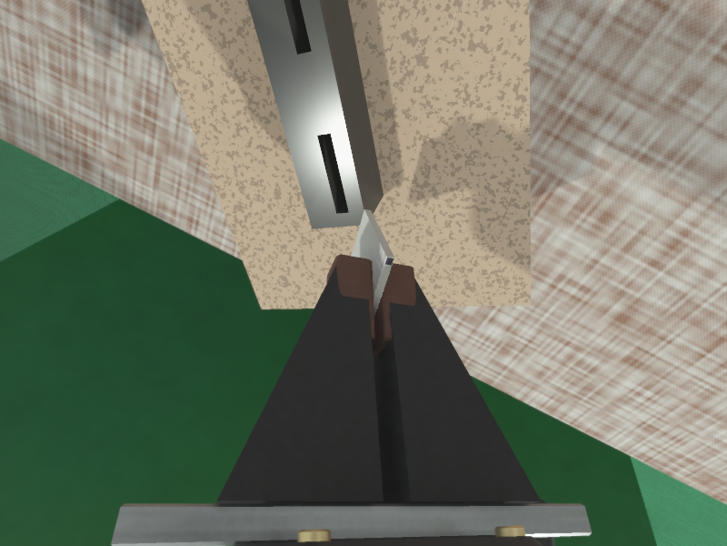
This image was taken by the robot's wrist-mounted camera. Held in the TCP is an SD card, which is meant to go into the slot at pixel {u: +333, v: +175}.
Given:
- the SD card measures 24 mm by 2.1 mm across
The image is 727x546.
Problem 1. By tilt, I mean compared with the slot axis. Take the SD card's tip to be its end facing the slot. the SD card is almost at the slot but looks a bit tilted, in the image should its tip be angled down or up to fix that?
its tip should be angled up.

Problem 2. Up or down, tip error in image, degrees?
Down 3.0°

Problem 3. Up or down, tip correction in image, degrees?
Up 3.0°

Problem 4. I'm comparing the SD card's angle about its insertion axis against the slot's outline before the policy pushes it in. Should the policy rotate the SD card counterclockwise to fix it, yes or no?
Yes.

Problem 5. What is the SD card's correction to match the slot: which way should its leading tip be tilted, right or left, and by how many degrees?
Right, 24.0 degrees

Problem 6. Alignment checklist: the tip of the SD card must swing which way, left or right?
right

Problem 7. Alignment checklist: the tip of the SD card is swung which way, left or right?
left

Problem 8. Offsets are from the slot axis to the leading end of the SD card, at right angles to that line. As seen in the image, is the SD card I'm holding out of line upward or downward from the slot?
downward

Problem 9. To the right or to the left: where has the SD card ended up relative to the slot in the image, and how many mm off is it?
To the right, 11.4 mm
